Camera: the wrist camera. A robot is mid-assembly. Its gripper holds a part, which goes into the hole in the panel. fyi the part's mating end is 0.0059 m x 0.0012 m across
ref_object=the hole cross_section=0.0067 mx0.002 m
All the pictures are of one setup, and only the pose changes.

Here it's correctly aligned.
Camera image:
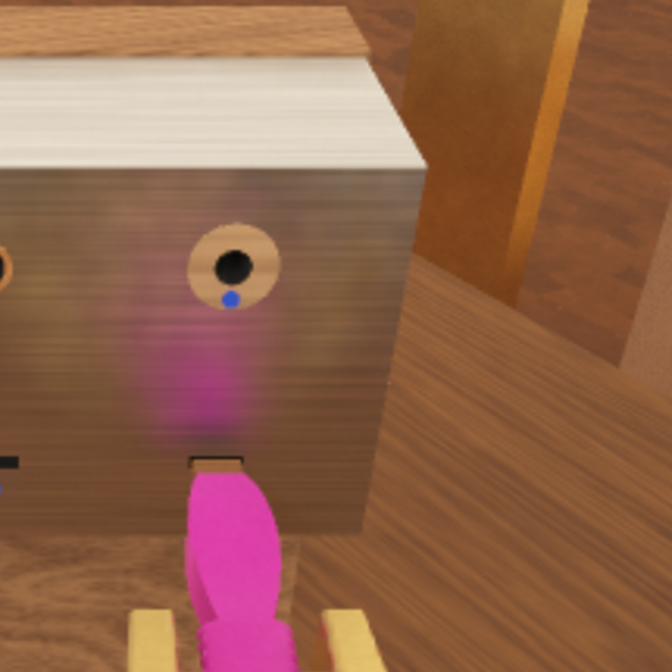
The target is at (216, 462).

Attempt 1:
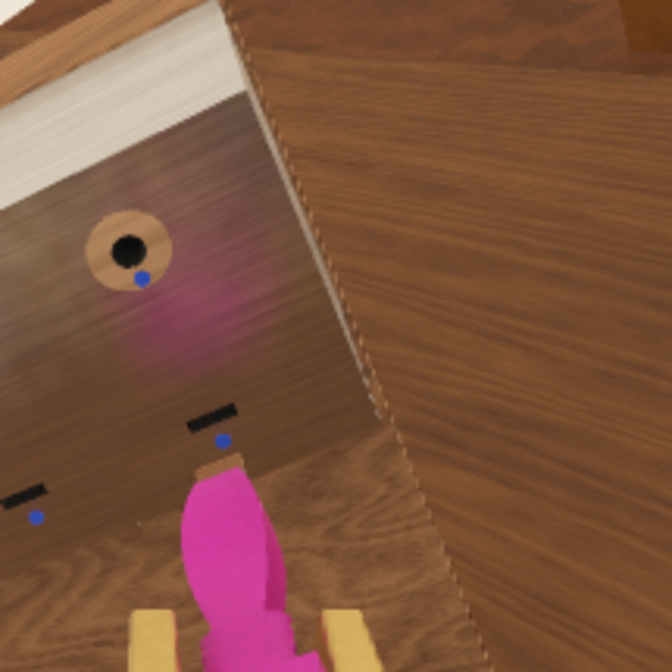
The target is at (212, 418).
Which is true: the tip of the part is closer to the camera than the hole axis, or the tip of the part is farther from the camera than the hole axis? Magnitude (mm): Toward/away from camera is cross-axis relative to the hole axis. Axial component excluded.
Closer, 0.2 mm

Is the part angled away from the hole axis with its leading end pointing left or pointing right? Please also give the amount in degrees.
Right, 0.2 deg

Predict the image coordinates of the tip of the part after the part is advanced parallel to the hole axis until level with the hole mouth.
(211, 416)

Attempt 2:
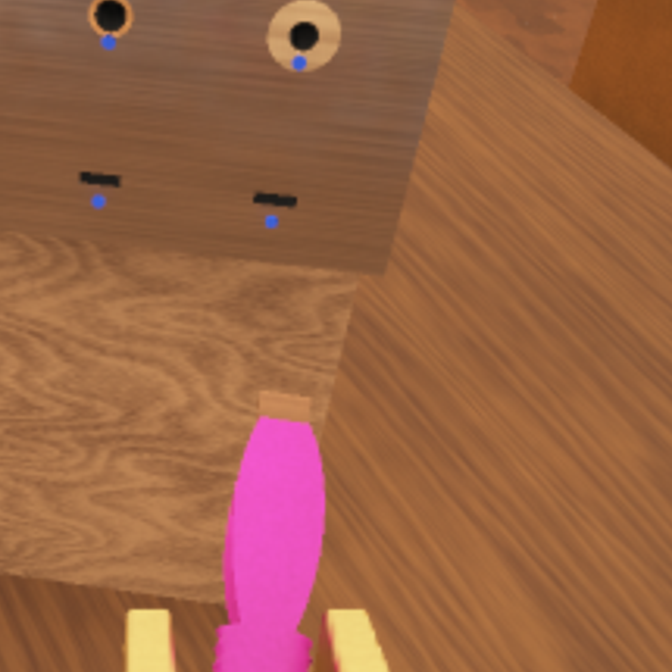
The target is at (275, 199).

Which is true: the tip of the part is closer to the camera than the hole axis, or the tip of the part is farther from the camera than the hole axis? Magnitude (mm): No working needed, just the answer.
Closer, 11.7 mm

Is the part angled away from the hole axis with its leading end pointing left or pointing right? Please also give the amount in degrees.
Right, 0.5 deg

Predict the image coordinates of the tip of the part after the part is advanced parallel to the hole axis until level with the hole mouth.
(302, 130)

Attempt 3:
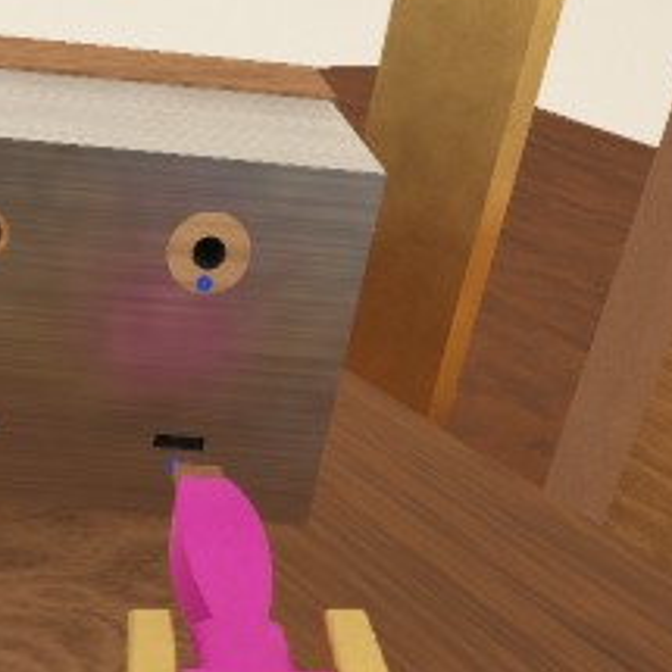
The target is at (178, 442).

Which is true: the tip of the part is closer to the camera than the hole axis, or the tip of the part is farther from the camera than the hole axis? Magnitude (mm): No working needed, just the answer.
Closer, 2.4 mm

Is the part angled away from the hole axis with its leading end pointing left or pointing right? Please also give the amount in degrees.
Left, 1.4 deg

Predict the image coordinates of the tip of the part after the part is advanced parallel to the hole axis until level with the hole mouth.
(187, 424)

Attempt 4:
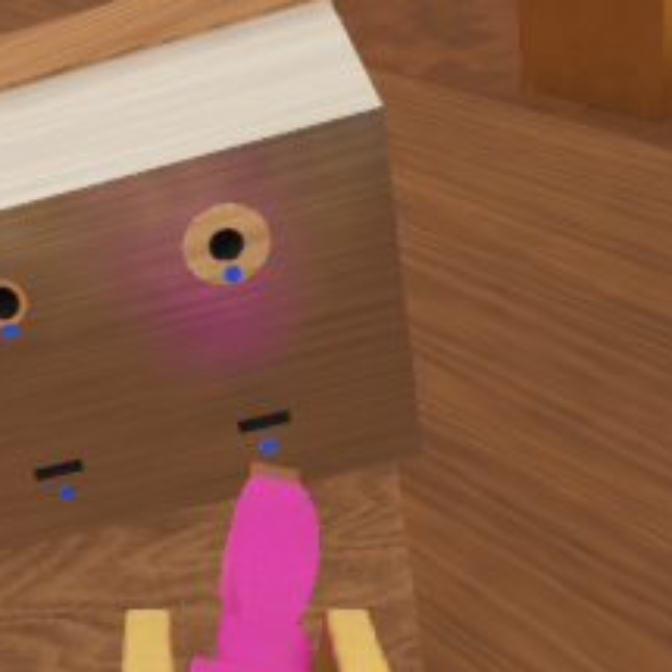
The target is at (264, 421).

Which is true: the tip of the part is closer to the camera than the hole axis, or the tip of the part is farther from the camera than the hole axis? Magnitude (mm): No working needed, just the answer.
Closer, 0.2 mm

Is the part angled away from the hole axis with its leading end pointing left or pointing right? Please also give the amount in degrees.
Right, 8.3 deg

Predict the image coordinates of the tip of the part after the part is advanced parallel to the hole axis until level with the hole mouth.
(263, 421)

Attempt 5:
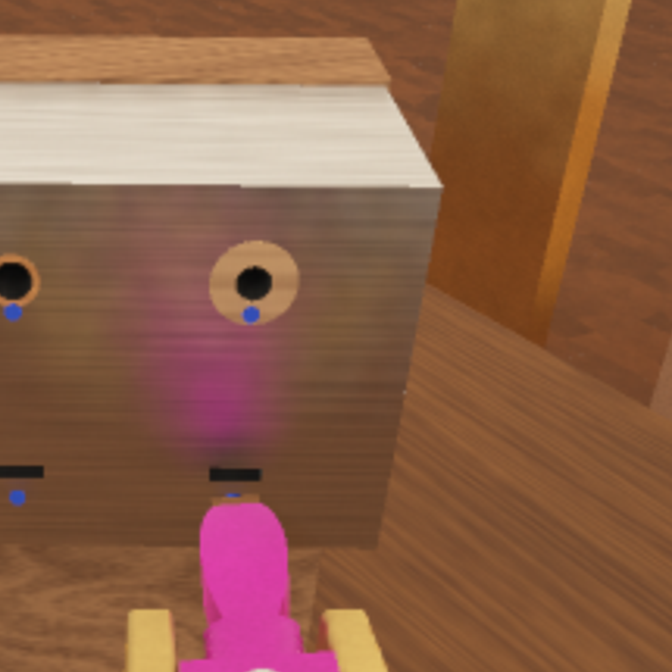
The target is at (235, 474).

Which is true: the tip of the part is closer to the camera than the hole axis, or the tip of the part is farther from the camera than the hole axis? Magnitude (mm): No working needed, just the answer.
Farther, 2.0 mm

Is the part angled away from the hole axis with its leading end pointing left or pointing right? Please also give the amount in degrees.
Right, 0.5 deg

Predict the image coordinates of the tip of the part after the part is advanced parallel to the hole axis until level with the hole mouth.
(233, 488)

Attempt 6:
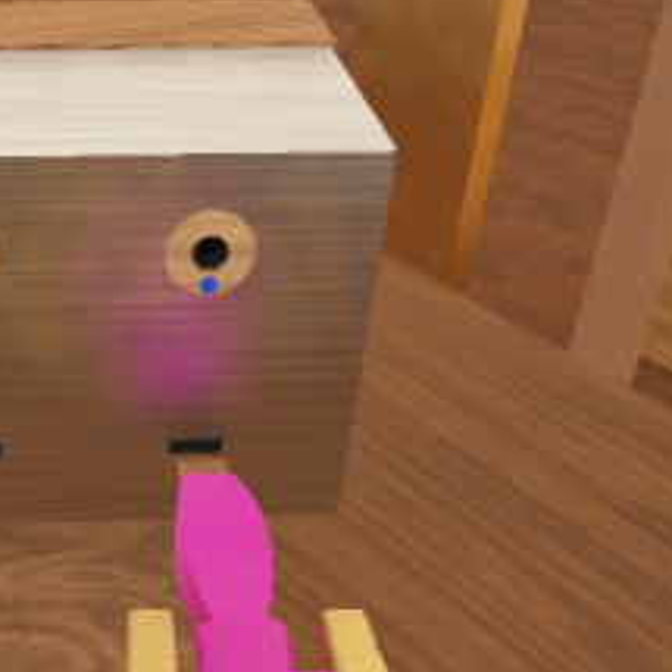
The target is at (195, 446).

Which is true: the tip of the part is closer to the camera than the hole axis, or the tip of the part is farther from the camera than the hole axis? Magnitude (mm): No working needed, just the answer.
Farther, 0.2 mm

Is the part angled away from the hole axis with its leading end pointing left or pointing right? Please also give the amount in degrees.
0.0 deg

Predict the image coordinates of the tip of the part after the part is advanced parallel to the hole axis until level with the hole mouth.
(197, 447)
